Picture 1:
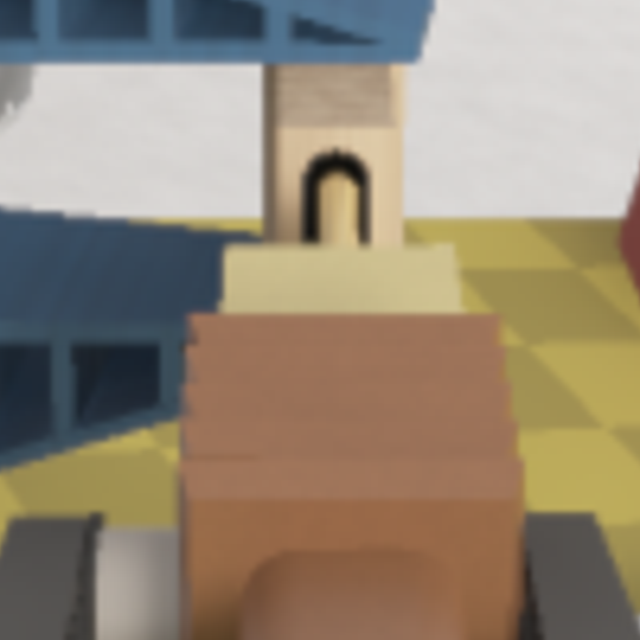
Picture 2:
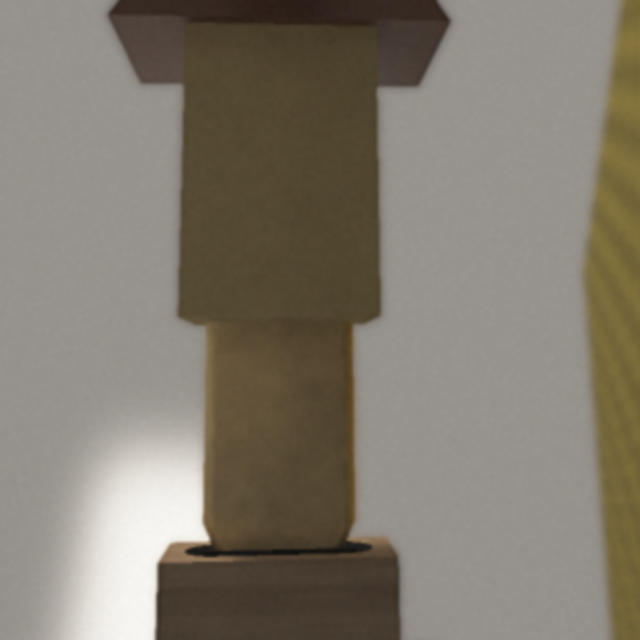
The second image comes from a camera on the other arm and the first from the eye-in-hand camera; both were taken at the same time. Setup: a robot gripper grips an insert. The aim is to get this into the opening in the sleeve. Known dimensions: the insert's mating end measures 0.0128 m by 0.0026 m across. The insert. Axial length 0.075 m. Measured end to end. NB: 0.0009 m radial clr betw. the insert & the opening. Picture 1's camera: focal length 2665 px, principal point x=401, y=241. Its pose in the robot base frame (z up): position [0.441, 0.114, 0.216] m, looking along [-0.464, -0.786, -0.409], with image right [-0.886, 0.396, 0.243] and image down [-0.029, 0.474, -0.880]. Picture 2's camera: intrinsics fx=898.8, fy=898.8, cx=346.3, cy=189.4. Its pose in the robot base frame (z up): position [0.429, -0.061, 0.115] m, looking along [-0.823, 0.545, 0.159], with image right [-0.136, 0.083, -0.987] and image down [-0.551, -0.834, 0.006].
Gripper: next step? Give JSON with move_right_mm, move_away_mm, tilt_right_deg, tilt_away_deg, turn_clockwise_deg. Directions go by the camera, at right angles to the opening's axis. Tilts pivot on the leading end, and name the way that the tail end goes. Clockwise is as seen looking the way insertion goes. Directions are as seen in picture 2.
{"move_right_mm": 0.0, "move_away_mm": 0.0, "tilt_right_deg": 0, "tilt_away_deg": 0, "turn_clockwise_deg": 0}
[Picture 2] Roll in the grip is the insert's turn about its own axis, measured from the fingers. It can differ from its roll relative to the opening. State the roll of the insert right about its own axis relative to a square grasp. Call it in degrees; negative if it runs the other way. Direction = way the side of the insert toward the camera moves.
0
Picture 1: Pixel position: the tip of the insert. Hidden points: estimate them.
x=336, y=245
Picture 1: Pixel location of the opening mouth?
x=336, y=244
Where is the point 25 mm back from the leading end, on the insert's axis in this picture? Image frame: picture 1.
x=340, y=394
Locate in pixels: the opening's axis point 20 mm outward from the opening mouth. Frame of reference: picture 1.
x=339, y=360
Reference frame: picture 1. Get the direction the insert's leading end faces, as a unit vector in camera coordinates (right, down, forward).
[-0.03, -0.40, 0.92]
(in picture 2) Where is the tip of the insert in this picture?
x=279, y=546
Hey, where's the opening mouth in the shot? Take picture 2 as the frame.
x=279, y=548
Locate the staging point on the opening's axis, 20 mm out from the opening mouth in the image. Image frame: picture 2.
x=280, y=305
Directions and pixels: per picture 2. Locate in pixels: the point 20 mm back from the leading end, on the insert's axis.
x=280, y=303
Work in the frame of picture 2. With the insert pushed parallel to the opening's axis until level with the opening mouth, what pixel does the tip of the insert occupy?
x=279, y=548
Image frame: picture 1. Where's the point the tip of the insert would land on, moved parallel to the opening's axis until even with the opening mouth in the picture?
x=336, y=244
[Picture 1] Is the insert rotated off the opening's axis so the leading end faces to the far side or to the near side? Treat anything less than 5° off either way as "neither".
neither
